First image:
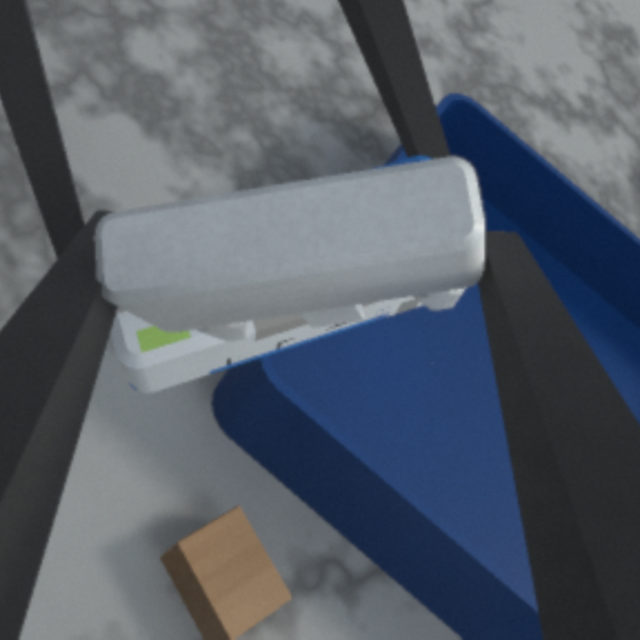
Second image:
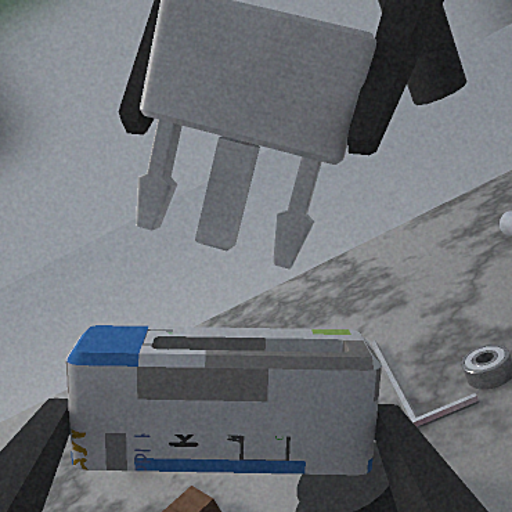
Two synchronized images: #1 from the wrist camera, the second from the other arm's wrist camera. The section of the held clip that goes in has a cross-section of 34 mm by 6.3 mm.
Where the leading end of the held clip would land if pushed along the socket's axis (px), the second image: (213, 320)
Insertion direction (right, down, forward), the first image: [-0.07, 0.41, 0.91]
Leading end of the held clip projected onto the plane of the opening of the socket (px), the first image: (326, 327)

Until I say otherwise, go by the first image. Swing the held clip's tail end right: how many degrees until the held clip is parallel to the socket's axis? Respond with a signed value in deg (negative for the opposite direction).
11

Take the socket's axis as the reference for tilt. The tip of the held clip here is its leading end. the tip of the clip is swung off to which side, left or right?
right
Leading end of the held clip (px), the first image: (335, 301)
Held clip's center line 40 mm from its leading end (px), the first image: (287, 232)
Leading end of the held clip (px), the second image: (214, 245)

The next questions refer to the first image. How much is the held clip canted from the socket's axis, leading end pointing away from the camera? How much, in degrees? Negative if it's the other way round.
7
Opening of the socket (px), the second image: (249, 344)
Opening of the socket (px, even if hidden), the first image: (252, 251)
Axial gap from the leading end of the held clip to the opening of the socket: 15 mm

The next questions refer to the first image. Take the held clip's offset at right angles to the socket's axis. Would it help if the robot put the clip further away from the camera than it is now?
Yes
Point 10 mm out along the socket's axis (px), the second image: (251, 290)

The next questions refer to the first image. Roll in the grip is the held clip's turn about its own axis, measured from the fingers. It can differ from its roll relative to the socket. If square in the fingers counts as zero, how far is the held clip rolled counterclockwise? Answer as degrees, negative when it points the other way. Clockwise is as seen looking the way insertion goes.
10
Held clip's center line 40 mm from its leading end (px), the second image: (268, 24)

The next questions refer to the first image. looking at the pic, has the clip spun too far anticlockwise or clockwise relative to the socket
clockwise

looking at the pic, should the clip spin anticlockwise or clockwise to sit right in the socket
anticlockwise

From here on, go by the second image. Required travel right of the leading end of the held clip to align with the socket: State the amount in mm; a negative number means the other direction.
7

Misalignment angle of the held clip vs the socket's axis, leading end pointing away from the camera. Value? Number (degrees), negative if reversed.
-1
